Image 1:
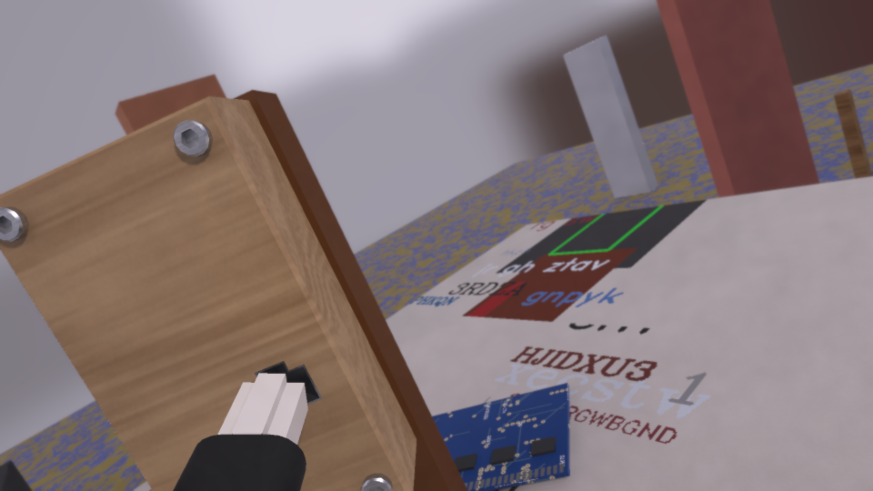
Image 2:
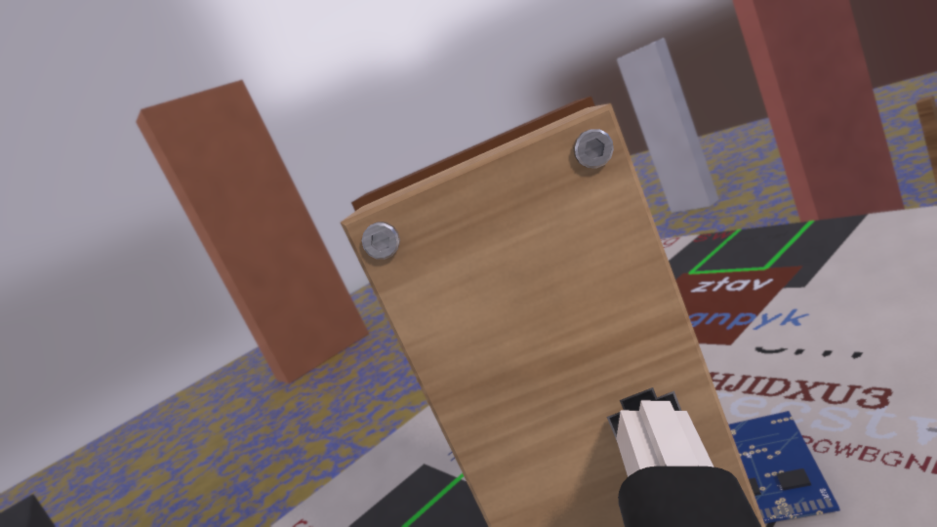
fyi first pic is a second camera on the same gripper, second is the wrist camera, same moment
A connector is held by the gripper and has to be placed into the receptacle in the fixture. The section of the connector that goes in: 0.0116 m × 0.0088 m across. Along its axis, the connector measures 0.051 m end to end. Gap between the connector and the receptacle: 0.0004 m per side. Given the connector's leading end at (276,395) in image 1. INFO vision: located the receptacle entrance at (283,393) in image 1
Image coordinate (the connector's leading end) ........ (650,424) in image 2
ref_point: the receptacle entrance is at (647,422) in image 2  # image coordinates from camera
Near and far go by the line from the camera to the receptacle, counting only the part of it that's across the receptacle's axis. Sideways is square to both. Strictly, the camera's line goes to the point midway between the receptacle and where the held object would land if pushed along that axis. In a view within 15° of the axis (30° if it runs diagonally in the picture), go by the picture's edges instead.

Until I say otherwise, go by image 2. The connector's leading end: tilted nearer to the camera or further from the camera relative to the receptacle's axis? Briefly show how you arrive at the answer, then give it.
If it were straight, the connector would be seen about 33° from end-on
It's seen about 45° from end-on
Its tail end leans 45 - 33 = 12° further from the camera, so its leading end points nearer to the camera
Final answer: nearer
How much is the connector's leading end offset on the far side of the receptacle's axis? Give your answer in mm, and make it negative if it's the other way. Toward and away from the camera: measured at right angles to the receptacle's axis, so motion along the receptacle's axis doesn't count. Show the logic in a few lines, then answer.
Image 2: leading end at (650,424), receptacle at (647,422)
Image 1: leading end at (276,395), receptacle at (283,393)
Let g be the gap along the axis, d the offset away from image 2's camera, and s the offset to the right in image 2
s ≈ 0.3 mm
In image 2 it looks 0.5 mm out along the axis: 0.54 g + 0.84 d = 0.5
In image 1 it looks -1.1 mm across the axis (right is positive): 0.88 d + 0.47 s = -1.1
Solving: g = 3.1 mm, d = -1.4 mm
Final answer: -1.4
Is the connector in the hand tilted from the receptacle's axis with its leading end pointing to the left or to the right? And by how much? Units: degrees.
right, 7°
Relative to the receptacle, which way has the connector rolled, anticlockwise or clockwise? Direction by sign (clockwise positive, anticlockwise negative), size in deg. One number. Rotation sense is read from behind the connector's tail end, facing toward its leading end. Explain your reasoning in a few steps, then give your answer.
Across its leading end, its midline runs from (618,424) to (683,424)
Matched to the receptacle, that would run from (619,433) to (682,414)
So it's rolled about 23° clockwise
Final answer: 23
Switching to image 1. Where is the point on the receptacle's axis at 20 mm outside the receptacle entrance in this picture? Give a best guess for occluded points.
(249,454)
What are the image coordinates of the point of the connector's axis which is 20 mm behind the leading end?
(241,482)
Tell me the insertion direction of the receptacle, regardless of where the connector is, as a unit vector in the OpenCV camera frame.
[0.00, -0.23, 0.97]
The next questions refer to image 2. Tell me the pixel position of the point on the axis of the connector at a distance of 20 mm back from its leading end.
(687,518)
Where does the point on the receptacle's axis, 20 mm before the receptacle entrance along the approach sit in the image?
(686,487)
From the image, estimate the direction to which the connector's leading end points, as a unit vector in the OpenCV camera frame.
[0.01, -0.45, 0.89]
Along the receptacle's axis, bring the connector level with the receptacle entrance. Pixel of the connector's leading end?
(645,415)
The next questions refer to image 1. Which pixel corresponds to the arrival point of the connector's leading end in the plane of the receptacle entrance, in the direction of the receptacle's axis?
(280,387)
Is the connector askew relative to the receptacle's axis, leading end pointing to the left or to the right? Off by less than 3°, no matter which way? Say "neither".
left
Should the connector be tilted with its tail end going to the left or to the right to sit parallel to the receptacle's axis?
left
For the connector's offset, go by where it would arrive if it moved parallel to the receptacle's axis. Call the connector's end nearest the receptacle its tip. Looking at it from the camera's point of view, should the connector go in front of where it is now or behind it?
behind
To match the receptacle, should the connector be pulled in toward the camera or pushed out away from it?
Pushed out
